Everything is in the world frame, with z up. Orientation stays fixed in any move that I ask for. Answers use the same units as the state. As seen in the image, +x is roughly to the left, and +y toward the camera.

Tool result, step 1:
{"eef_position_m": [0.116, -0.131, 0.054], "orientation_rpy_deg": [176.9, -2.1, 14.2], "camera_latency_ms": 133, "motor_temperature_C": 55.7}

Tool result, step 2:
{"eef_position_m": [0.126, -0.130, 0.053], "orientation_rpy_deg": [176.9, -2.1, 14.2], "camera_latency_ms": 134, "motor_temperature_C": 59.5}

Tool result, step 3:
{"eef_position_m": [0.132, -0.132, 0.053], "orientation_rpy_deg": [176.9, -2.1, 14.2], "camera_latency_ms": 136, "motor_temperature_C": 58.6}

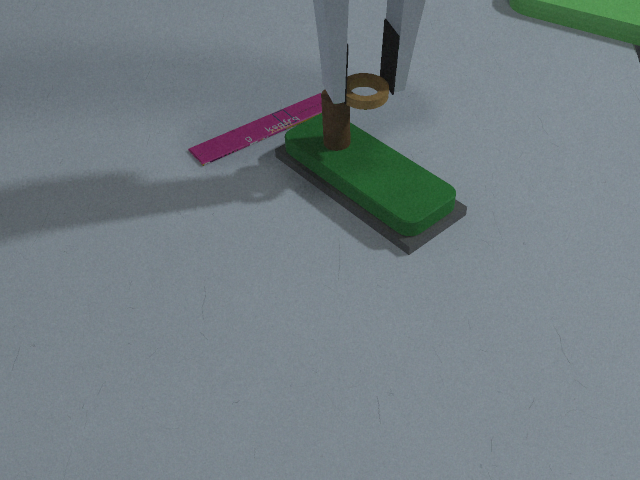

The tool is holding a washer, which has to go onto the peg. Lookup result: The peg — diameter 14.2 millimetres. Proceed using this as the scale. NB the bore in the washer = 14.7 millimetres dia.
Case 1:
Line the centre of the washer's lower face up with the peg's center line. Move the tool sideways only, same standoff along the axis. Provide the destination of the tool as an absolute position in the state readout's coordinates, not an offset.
[0.145, -0.143, 0.053]
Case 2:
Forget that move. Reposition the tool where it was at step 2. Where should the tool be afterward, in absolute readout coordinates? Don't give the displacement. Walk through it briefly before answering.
Now at [0.132, -0.132, 0.053]
Move by [-0.006, 0.002, 0.000]
x: 0.132 - 0.006 = 0.126
y: -0.132 + 0.002 = -0.130
z: 0.053 + 0.000 = 0.053
Answer: [0.126, -0.130, 0.053]
